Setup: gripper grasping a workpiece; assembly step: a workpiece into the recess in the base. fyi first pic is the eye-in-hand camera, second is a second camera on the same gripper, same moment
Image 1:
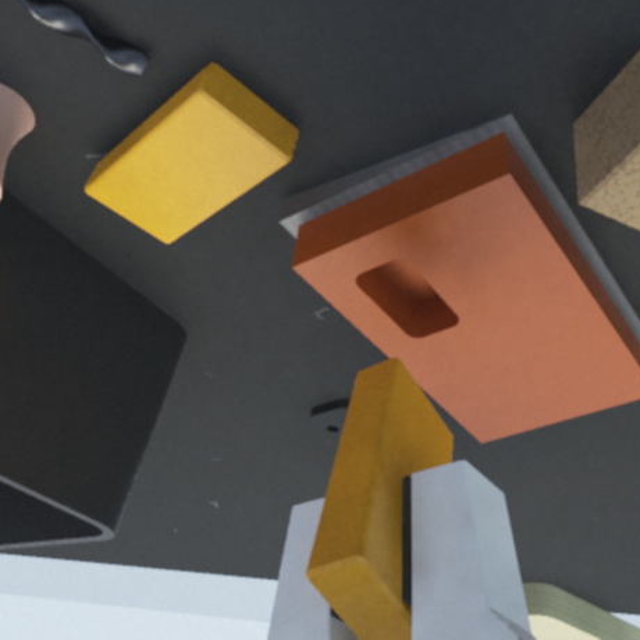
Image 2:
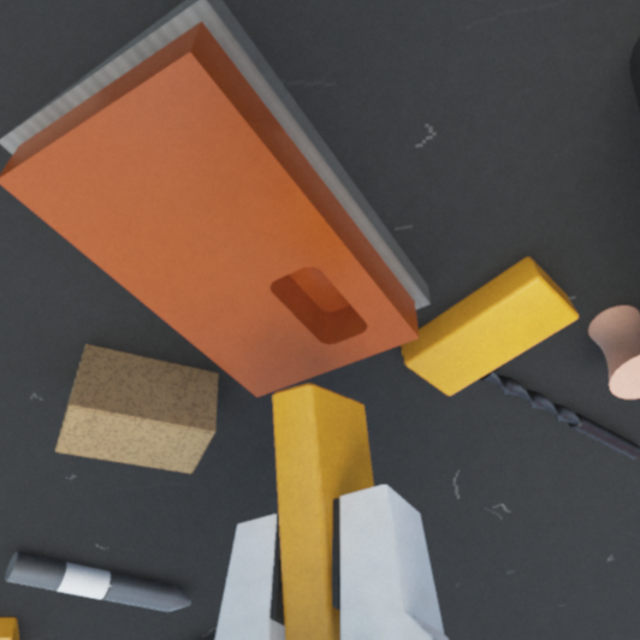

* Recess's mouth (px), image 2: (320, 308)
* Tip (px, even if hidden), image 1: (406, 404)
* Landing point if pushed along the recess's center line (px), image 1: (406, 301)
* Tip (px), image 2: (320, 398)
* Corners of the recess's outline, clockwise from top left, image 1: (349, 277), (403, 255), (464, 323), (413, 341)
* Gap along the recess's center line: 0.0225 m

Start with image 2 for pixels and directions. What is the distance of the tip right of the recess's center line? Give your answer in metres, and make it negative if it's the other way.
0.0004

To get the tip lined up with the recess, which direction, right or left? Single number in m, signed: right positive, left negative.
-0.0004
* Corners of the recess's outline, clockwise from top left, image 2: (264, 285), (314, 262), (372, 329), (325, 347)
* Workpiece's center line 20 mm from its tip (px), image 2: (330, 513)
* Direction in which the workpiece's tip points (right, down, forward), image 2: [-0.09, -0.89, 0.45]
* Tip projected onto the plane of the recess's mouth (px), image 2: (322, 307)

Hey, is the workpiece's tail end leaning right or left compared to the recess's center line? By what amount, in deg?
6.4 deg right
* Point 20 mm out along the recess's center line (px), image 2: (318, 387)
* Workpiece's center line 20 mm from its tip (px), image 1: (392, 495)

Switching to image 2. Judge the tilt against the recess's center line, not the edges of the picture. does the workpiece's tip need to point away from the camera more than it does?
yes

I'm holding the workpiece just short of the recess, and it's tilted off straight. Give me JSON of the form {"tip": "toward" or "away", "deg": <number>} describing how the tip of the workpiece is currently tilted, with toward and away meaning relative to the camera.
{"tip": "toward", "deg": 18.3}
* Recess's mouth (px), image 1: (408, 301)
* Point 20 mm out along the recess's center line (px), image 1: (408, 391)

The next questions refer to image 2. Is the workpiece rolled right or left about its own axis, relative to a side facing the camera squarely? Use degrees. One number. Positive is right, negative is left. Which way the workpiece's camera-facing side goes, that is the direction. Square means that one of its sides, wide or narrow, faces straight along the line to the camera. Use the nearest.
-30.3
